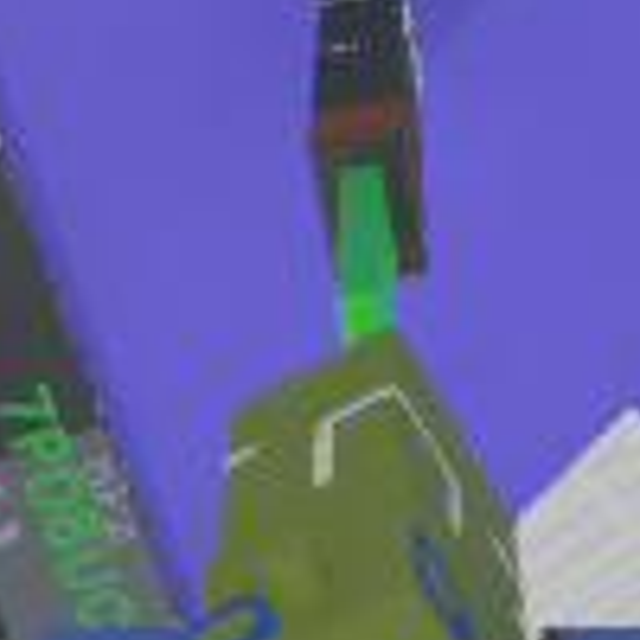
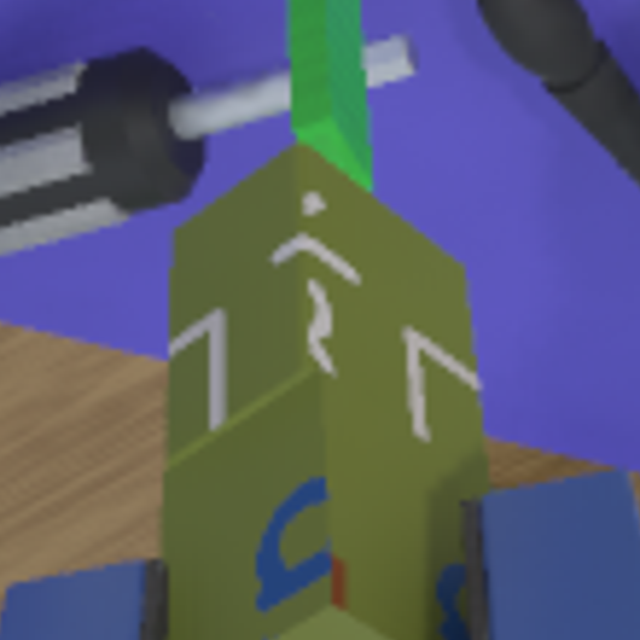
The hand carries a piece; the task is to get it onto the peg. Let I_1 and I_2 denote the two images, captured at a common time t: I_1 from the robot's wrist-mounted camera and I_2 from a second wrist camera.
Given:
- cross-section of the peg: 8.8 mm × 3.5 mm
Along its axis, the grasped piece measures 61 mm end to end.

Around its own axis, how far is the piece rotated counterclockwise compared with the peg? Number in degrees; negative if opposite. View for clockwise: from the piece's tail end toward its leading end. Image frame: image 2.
+19.0
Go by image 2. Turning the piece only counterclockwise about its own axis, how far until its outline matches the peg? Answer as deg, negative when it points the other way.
-19.0
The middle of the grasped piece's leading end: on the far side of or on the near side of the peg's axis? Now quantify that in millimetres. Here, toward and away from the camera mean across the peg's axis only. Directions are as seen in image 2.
near side, 3.9 mm
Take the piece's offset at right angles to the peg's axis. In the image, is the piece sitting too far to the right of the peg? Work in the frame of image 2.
No
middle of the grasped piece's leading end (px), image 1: (375, 469)
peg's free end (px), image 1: (367, 350)
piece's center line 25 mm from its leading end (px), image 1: (374, 626)
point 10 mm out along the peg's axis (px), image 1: (366, 398)
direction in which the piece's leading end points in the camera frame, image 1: [0.00, -0.42, 0.91]
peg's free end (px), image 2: (334, 167)
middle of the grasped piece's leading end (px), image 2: (319, 250)
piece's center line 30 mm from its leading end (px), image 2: (334, 564)
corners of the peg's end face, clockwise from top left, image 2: (305, 141), (326, 133), (361, 192), (341, 199)
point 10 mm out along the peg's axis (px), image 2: (338, 251)
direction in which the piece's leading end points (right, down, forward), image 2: [-0.04, -0.65, 0.76]
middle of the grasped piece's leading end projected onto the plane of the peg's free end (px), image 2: (314, 132)
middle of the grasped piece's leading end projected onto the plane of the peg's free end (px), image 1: (375, 398)
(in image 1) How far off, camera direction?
4.1 mm too far from the camera.
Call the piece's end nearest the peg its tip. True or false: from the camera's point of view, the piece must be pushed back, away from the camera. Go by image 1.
False
